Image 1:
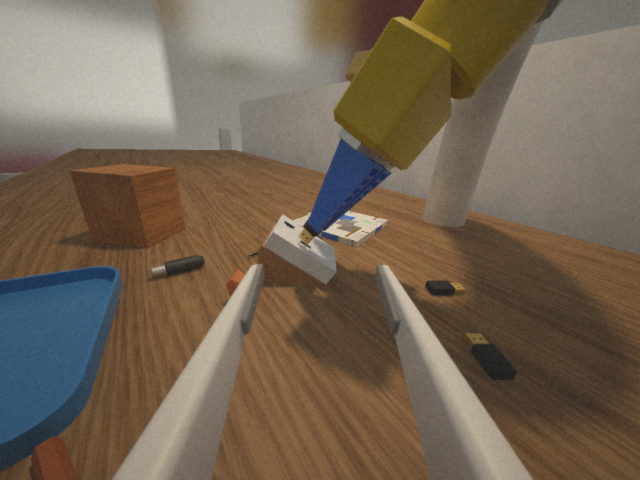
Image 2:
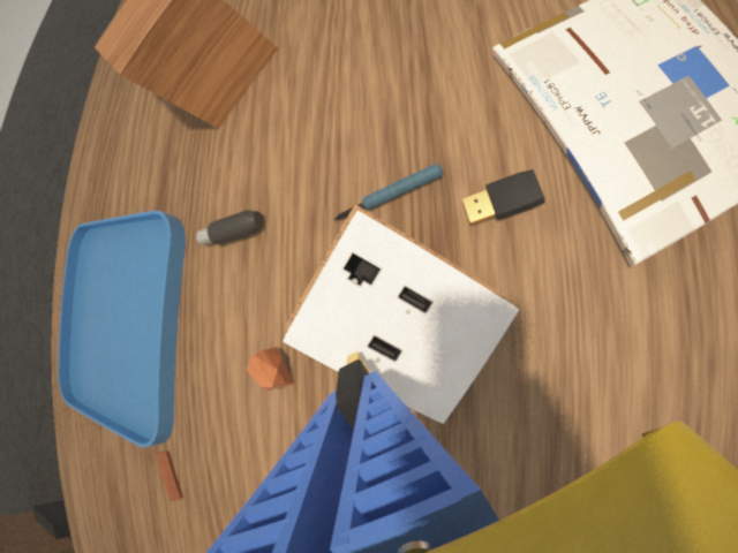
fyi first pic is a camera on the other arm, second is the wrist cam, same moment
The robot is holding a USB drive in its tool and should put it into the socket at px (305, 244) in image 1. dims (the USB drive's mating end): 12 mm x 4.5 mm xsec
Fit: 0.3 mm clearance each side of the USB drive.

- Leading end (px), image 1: x=303, y=240
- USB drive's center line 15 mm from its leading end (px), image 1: x=311, y=229
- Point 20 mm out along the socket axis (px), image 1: x=316, y=229
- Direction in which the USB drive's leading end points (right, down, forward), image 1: [-0.58, 0.71, 0.40]
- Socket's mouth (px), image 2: x=384, y=348
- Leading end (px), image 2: x=360, y=366
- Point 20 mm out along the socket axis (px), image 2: x=390, y=368
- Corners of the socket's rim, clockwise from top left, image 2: x=374, y=335, x=402, y=350, x=395, y=361, x=367, y=346
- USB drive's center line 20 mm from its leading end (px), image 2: x=359, y=392
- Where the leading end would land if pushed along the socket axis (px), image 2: x=359, y=360
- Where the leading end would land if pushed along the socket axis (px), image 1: x=299, y=244
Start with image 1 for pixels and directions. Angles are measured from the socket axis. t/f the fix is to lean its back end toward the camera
false
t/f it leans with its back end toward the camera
true
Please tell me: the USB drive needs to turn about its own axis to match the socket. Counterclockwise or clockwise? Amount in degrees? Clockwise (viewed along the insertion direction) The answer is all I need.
Counterclockwise, 30°
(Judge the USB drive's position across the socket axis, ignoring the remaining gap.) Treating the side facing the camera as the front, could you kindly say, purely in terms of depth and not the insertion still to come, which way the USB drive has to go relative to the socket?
Toward the back
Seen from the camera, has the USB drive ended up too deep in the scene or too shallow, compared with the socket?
Too shallow
